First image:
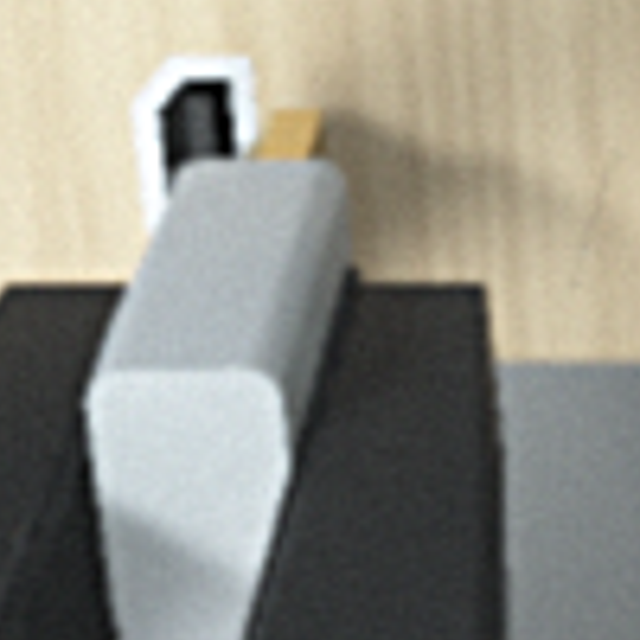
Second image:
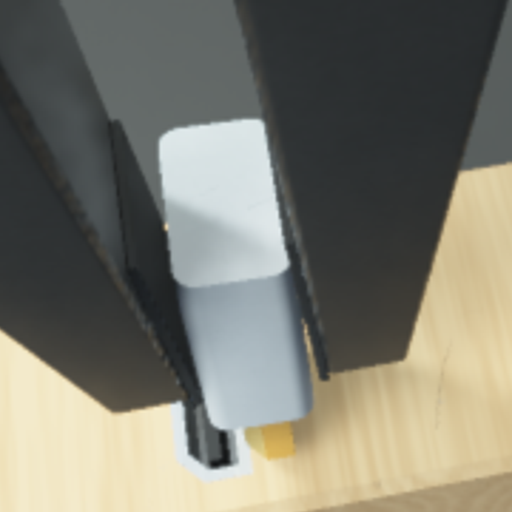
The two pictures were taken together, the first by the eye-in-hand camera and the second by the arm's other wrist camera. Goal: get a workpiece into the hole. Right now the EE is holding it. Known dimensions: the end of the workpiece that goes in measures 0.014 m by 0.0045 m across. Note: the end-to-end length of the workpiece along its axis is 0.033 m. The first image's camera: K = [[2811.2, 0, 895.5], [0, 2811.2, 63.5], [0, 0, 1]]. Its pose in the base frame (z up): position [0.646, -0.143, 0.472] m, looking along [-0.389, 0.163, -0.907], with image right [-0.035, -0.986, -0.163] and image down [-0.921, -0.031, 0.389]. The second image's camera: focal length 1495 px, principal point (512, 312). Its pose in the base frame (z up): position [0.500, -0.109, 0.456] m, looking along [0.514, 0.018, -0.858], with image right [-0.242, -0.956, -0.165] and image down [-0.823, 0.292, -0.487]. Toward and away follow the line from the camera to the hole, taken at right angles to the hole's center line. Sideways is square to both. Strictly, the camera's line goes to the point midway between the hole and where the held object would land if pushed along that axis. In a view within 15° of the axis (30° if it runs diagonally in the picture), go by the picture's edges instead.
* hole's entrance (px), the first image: (203, 185)
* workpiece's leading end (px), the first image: (294, 215)
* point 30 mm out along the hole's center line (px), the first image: (67, 445)
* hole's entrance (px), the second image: (207, 406)
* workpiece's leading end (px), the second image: (263, 397)
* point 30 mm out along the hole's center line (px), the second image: (141, 234)
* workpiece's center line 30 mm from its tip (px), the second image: (227, 219)
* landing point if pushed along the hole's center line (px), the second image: (266, 405)
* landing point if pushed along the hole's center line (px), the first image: (300, 203)
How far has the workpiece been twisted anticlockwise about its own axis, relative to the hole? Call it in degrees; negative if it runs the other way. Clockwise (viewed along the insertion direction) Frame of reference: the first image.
0
